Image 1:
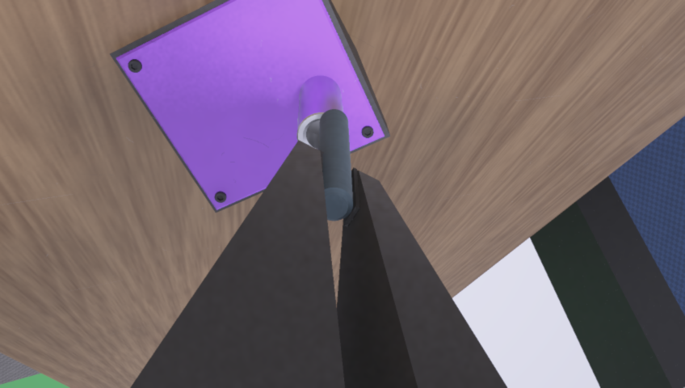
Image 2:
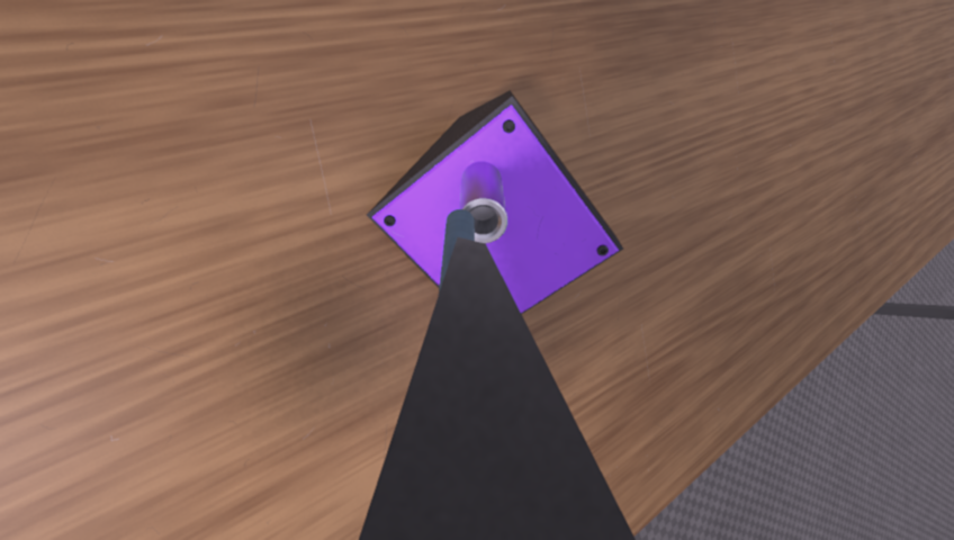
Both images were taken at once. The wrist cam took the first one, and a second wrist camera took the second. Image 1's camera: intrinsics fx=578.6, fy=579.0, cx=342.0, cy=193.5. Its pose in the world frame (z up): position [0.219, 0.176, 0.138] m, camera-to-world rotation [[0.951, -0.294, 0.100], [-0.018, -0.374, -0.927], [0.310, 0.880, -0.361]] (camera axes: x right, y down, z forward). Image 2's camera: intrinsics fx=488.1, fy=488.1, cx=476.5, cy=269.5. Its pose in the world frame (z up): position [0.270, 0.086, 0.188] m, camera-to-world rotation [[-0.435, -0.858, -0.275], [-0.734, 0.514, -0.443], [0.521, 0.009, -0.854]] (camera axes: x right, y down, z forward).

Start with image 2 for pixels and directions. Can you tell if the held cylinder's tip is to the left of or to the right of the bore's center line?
left
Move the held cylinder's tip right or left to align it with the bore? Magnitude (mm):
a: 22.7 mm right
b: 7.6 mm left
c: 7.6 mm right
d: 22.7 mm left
c
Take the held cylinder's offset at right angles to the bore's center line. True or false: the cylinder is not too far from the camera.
True
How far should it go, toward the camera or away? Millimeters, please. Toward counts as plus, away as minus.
-2.3 mm
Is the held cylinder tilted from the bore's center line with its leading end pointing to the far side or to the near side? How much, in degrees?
near side, 1.8°
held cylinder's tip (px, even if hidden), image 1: (334, 121)
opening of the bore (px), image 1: (321, 136)
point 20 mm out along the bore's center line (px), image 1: (322, 161)
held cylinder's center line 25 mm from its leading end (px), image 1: (333, 152)
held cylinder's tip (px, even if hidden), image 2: (460, 220)
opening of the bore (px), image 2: (483, 222)
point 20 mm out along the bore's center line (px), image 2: (484, 249)
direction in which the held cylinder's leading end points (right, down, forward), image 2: [-0.01, -0.52, 0.85]
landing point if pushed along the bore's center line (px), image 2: (460, 215)
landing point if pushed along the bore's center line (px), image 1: (333, 116)
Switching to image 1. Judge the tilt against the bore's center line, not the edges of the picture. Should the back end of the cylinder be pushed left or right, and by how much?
Right, 1.8°
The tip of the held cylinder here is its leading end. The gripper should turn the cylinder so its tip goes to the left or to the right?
So the tip goes to the left.
